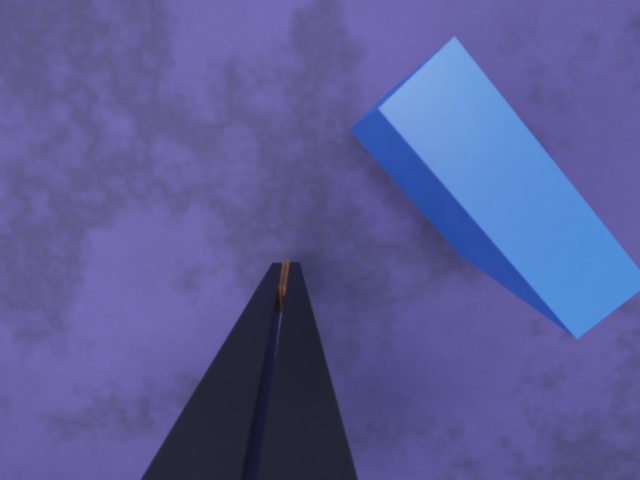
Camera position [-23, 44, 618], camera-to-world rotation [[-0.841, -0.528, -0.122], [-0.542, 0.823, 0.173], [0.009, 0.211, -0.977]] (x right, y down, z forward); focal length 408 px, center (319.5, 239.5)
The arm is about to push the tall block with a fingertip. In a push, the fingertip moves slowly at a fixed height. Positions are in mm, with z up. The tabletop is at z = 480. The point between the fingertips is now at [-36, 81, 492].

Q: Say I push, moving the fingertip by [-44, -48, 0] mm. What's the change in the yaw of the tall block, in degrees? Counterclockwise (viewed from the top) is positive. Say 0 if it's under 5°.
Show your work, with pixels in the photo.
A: The push goes from [286, 271] to [486, 219].
In the photo, it goes mostly right.
The center of mass is at [457, 185]. Projected to the push's height, it's at [434, 179].
The push's line passes below the center of mass.
Pushing right, below the center of mass, turns it counterclockwise.
Answer: 29
